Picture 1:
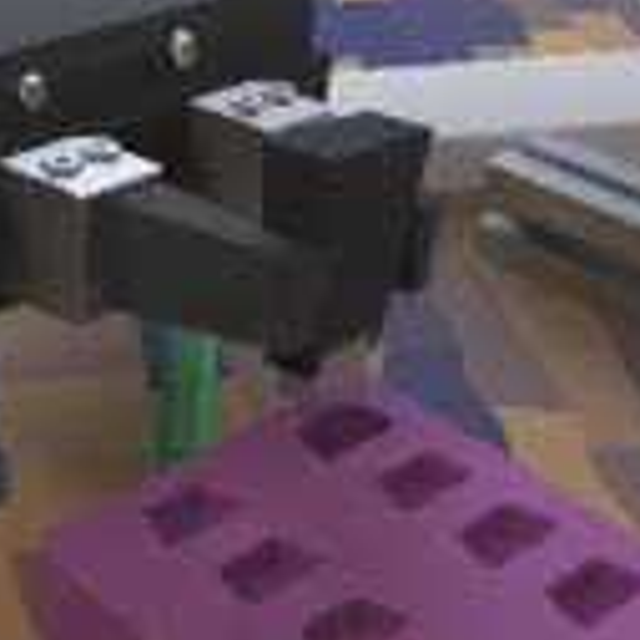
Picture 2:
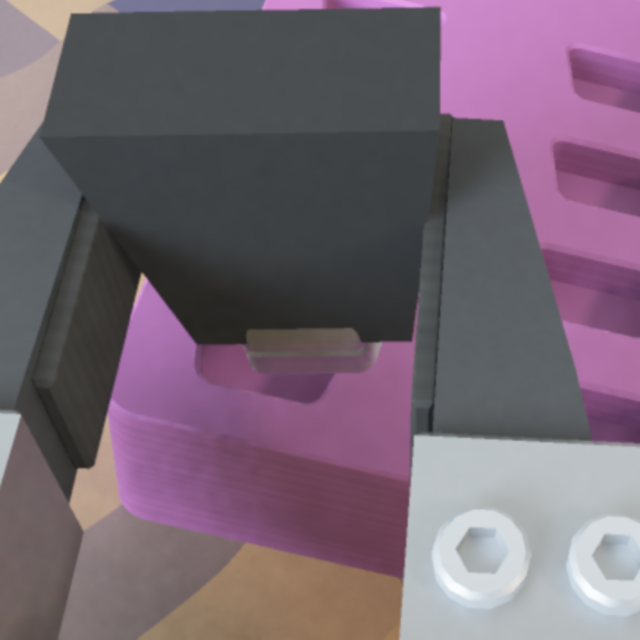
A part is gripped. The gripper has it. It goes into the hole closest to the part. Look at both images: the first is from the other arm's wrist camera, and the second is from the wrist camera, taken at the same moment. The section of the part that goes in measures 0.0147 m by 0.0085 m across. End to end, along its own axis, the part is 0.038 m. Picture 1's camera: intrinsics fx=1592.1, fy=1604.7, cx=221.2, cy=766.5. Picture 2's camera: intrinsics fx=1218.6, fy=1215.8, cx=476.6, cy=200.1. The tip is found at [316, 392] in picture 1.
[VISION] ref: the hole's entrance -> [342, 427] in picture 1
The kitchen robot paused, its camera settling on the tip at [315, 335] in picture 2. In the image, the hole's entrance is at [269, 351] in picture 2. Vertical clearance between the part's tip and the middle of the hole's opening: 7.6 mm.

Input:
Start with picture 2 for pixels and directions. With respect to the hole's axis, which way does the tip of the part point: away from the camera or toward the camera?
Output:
away

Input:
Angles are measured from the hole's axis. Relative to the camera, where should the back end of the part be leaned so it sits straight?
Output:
Away from the camera

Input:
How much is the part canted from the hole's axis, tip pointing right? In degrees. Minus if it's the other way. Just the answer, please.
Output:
10

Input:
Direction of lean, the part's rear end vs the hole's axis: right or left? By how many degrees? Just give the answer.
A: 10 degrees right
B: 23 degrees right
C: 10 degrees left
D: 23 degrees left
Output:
C
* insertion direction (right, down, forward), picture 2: [-0.16, 0.62, 0.77]
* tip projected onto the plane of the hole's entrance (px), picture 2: [311, 376]
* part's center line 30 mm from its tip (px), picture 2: [266, 140]
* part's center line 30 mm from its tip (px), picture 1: [343, 192]
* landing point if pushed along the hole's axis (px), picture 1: [313, 433]
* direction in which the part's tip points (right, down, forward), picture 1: [-0.09, 0.80, 0.59]
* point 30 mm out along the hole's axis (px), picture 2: [281, 158]

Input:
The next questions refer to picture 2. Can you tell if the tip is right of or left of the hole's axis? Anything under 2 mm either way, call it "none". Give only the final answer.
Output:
right

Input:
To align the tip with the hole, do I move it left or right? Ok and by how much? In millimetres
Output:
left, 4.3 mm

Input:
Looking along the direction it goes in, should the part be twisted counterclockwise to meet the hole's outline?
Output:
No.

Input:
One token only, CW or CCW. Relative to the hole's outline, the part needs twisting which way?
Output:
CW
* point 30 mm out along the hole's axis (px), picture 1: [360, 251]

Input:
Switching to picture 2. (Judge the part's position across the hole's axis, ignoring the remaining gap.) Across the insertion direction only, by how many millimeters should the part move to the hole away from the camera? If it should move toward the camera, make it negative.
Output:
+2.6 mm
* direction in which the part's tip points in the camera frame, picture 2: [0.02, 0.58, 0.82]
